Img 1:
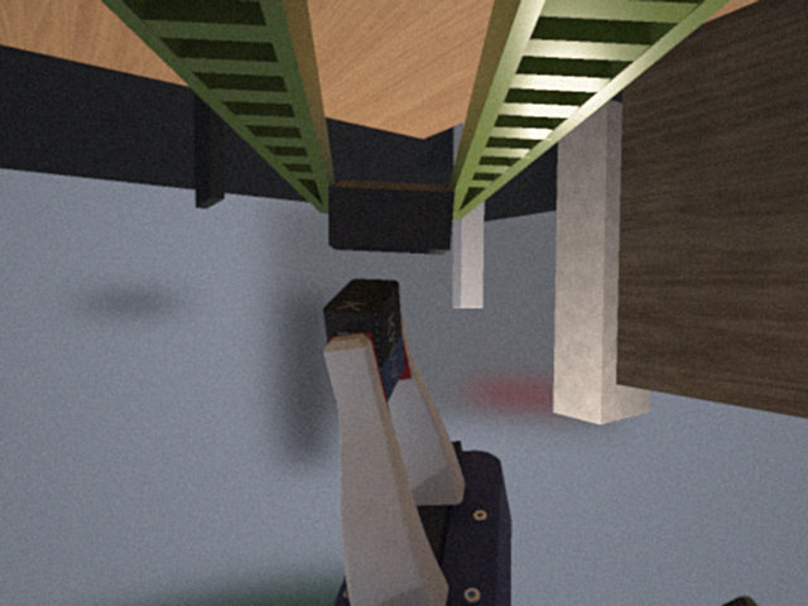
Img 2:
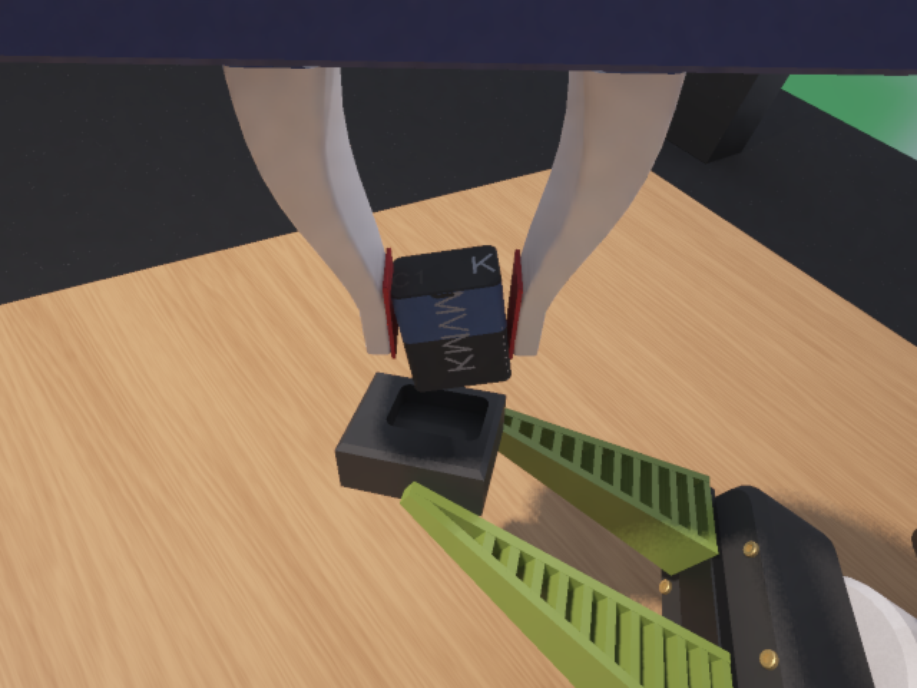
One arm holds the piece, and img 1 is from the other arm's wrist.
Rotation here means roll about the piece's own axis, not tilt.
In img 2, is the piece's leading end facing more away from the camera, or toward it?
away

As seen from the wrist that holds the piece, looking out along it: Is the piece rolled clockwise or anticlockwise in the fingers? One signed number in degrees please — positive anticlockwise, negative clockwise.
3

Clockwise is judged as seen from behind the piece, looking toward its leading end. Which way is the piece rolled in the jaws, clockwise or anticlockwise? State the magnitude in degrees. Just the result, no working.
anticlockwise, 3°
